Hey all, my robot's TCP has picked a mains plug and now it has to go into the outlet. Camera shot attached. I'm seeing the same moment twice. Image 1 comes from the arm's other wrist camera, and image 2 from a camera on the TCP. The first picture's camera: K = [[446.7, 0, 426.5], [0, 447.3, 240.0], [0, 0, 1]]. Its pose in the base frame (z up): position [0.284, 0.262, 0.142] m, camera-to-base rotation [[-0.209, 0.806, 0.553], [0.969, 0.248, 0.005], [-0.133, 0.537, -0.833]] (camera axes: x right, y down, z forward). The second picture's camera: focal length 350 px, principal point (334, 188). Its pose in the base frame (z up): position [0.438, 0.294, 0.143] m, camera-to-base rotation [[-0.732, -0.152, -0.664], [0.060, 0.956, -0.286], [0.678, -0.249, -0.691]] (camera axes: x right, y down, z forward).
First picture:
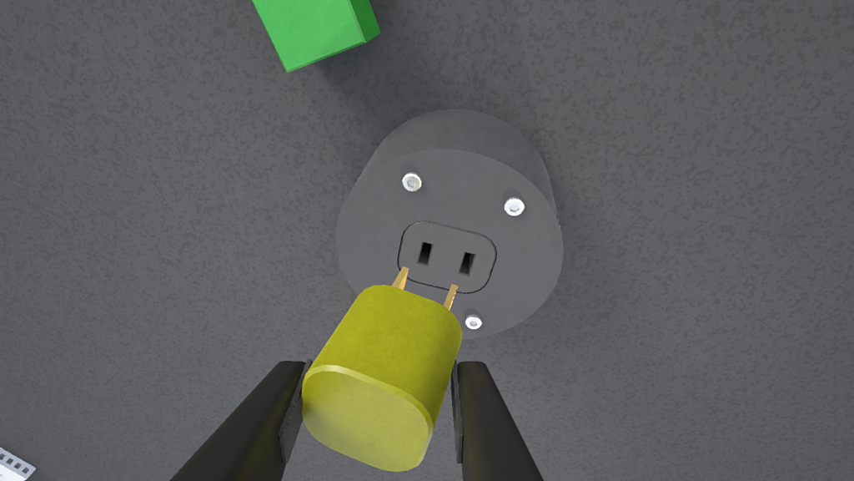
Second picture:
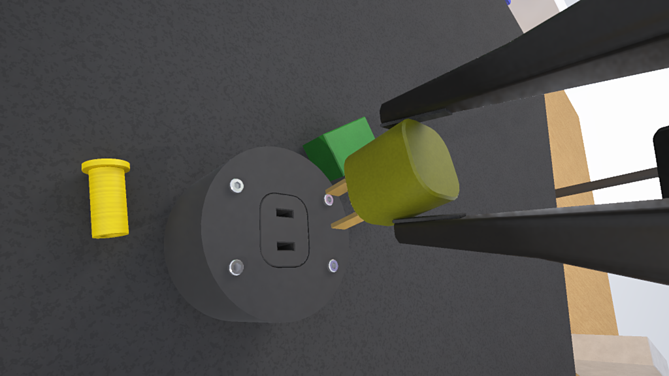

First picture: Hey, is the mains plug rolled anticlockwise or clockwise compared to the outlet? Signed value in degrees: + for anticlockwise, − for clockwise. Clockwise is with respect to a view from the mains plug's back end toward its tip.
-1.0

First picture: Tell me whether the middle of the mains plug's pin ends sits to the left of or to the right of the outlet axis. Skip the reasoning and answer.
Left

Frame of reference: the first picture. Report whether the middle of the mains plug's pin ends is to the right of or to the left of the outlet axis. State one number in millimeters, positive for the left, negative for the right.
3.5

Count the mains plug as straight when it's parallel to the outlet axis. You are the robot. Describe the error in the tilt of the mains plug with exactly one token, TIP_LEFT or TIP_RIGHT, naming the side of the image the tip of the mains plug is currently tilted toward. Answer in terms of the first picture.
TIP_RIGHT

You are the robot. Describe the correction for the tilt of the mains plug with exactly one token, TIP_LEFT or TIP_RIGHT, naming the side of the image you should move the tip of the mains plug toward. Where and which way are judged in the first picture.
TIP_LEFT

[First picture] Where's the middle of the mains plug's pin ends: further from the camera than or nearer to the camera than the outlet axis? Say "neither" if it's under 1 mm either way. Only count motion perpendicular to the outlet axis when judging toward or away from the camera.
Nearer

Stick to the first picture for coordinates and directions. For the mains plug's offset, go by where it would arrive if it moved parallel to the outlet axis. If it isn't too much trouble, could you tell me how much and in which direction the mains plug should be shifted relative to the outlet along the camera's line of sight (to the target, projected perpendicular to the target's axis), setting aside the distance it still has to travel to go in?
6.3 mm away from the camera

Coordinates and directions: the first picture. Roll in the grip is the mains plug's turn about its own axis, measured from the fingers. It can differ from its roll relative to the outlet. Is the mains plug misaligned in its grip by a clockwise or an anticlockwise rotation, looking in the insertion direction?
Clockwise
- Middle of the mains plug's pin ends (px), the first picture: (427, 284)
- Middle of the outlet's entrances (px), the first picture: (445, 259)
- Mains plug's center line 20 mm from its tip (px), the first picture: (402, 339)
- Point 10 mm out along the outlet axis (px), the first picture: (442, 279)
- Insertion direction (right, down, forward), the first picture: [0.13, -0.54, 0.83]
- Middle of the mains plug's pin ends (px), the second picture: (334, 210)
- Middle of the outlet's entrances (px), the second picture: (285, 229)
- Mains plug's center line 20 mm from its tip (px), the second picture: (376, 188)
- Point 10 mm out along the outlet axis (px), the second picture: (301, 225)
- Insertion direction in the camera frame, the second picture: [-0.68, 0.25, 0.69]
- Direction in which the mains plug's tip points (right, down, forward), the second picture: [-0.66, 0.39, 0.64]
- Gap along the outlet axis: 21.1 mm
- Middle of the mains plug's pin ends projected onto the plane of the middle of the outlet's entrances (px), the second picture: (298, 221)
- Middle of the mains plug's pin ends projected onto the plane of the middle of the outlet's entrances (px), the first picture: (437, 239)
